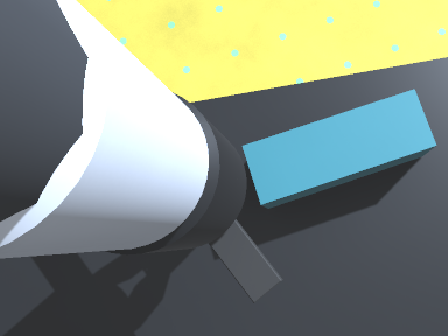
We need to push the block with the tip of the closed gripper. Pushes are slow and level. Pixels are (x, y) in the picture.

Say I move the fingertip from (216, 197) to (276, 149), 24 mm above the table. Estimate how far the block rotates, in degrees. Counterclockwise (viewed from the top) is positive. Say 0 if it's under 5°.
-9

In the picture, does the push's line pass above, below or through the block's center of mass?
Above it
